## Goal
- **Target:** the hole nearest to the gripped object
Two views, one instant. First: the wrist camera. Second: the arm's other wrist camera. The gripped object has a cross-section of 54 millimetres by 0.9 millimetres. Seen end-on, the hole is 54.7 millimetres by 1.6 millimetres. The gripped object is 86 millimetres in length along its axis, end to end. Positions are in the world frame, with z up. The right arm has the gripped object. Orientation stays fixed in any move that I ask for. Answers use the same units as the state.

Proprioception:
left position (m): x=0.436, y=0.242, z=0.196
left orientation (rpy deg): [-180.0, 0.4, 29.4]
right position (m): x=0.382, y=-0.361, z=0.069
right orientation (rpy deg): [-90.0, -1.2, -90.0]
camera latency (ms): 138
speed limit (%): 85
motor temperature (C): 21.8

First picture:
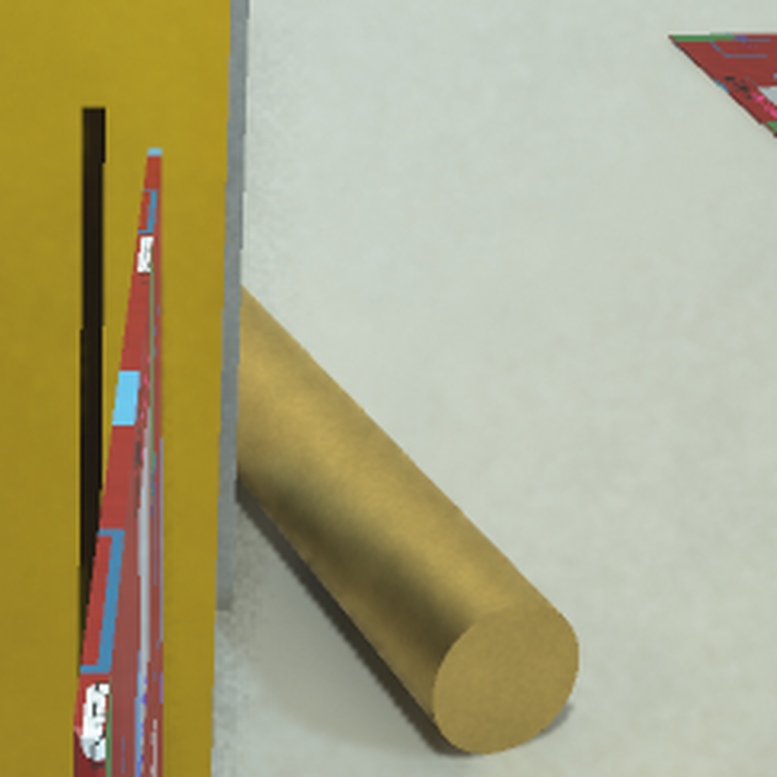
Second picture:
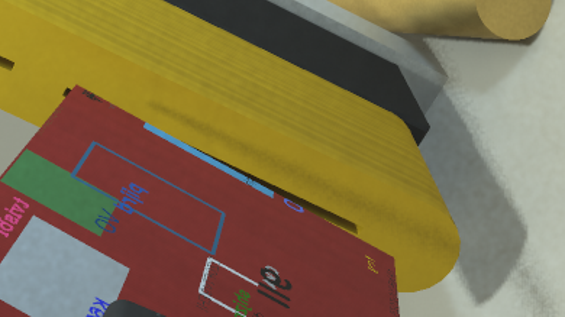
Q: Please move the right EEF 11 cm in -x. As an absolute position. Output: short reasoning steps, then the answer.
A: Now at x=0.382, y=-0.361, z=0.069
Move by x=-0.110, y=0.000, z=0.000
x: 0.382 - 0.110 = 0.272
y: -0.361 + 0.000 = -0.361
z: 0.069 + 0.000 = 0.069
Answer: x=0.272, y=-0.361, z=0.069
